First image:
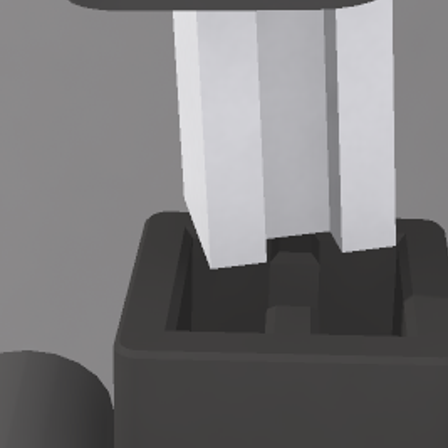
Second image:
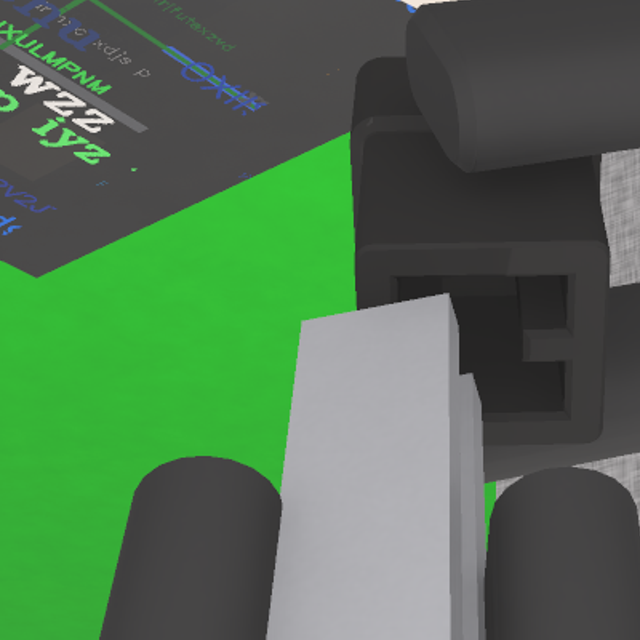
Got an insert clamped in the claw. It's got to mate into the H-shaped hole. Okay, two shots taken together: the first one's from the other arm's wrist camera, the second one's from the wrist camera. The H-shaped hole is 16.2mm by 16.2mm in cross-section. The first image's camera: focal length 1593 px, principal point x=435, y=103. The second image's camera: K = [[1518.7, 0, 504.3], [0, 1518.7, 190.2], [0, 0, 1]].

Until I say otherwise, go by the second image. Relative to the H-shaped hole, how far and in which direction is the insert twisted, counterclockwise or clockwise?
It's twisted 12° counterclockwise.
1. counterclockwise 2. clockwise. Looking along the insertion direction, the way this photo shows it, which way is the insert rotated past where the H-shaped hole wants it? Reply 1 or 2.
1
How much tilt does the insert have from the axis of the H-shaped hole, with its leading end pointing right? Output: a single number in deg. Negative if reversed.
0
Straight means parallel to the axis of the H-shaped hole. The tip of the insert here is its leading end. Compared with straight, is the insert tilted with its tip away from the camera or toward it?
It's tilted with its tip toward the camera.
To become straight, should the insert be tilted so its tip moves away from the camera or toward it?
It should be tilted so its tip moves away from the camera.
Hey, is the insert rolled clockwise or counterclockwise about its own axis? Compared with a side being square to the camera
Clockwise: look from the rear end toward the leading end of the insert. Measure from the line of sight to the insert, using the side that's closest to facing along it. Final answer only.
counterclockwise
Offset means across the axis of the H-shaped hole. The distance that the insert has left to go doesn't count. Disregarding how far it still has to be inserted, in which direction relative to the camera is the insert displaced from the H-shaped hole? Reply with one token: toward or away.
away
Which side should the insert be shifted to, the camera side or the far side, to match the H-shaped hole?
The camera side, 0.9 mm.
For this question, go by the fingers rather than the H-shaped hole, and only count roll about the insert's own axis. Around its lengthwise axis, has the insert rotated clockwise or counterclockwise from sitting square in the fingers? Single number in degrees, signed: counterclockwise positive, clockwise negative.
+16
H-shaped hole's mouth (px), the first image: x=294, y=278
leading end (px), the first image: x=286, y=221
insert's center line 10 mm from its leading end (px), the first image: x=281, y=101
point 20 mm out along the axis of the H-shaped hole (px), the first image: x=303, y=19
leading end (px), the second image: x=393, y=363
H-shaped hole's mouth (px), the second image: x=483, y=350
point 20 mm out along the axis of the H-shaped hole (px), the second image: x=490, y=487
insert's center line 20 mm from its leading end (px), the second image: x=387, y=514
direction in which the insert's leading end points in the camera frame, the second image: [-0.03, -0.55, 0.83]
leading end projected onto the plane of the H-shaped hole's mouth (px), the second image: x=393, y=359
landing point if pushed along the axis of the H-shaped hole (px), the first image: x=285, y=230
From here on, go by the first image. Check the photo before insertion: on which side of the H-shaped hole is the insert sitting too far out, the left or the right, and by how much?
The left, 0.8 mm
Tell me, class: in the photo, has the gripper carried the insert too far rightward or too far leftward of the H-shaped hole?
It has carried it too far leftward.
